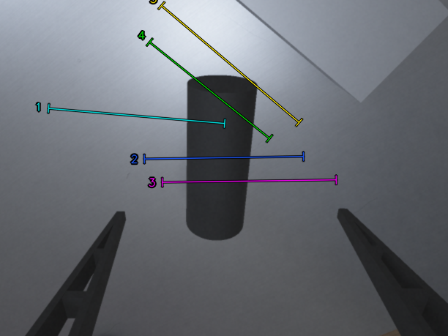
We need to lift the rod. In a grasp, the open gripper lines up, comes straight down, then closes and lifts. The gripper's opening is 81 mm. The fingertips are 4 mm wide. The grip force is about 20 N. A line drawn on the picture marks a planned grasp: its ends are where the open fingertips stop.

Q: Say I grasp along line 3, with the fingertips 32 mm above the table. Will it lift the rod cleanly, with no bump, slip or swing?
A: No
